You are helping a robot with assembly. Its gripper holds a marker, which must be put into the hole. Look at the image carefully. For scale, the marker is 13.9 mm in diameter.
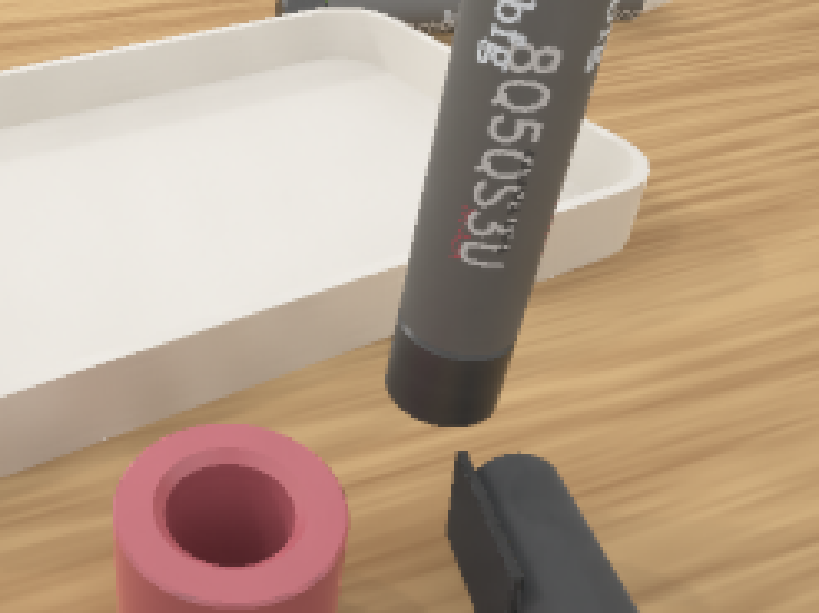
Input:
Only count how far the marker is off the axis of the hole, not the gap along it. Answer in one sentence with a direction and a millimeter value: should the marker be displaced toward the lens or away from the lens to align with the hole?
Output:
It should be displaced 23.2 mm toward the lens.

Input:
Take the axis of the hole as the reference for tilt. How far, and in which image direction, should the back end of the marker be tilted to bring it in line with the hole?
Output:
2° to the left

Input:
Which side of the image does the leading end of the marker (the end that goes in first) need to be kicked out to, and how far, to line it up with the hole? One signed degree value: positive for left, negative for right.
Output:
-2°

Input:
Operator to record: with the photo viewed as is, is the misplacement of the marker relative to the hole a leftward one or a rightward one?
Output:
Rightward

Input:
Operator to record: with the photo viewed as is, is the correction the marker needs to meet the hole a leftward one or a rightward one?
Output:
Leftward

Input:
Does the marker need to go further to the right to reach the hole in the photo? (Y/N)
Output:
N
